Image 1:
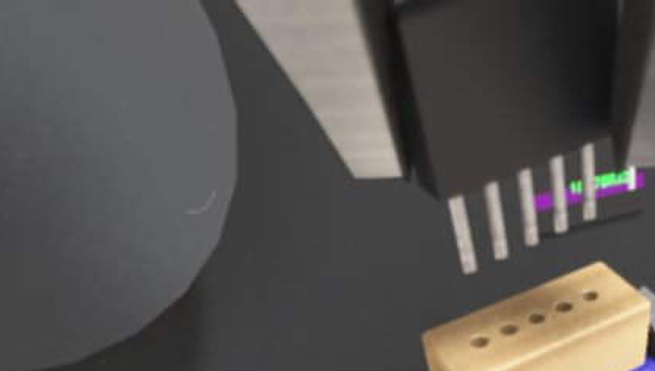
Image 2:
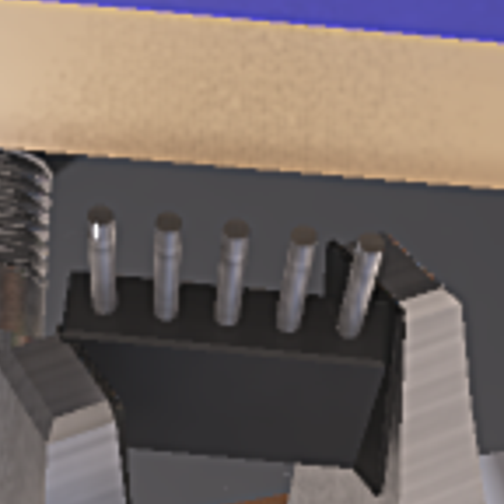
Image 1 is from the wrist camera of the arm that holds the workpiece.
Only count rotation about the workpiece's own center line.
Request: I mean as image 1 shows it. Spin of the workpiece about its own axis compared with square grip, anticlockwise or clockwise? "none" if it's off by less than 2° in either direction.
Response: anticlockwise

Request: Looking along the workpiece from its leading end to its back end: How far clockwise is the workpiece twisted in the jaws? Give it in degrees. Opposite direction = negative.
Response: 30

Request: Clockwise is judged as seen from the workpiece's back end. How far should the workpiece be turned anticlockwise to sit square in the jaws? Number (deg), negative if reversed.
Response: -30

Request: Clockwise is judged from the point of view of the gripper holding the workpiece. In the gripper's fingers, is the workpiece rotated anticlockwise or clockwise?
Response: anticlockwise
